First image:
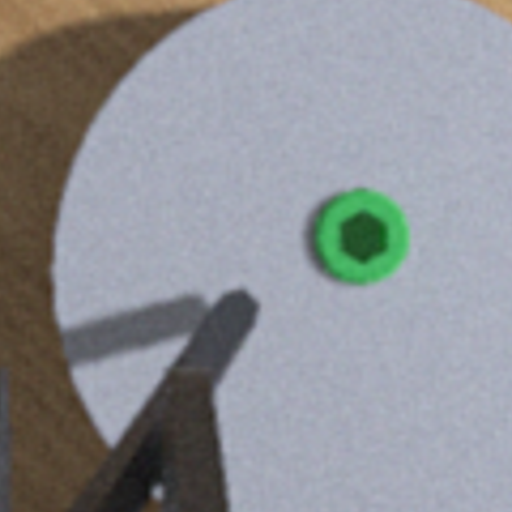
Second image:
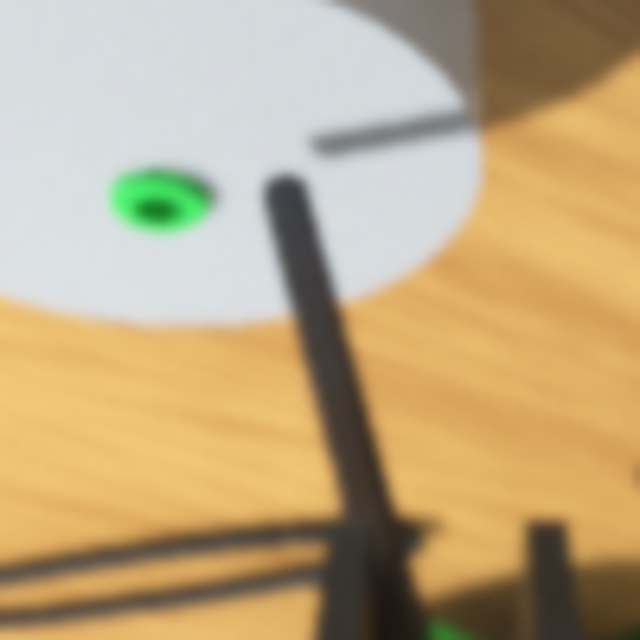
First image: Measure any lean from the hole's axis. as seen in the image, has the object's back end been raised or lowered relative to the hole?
it's been lowered.

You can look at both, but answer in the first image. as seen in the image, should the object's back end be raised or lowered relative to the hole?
it should be raised.

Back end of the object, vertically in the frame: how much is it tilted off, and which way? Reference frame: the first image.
10.9°, down

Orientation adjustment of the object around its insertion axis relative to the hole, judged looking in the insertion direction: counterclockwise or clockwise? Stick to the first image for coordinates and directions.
counterclockwise

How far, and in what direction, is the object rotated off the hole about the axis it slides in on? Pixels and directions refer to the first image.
15.6 degrees clockwise

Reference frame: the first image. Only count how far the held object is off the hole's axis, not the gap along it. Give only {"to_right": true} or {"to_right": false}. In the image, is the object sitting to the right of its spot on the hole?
{"to_right": false}

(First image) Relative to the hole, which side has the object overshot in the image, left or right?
Left

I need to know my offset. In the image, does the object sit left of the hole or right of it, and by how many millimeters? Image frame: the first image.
Left of it, 9.0 mm

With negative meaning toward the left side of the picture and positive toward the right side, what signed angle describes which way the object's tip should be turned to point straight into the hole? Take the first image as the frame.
-12.3°

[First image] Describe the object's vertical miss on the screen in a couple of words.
Too far down
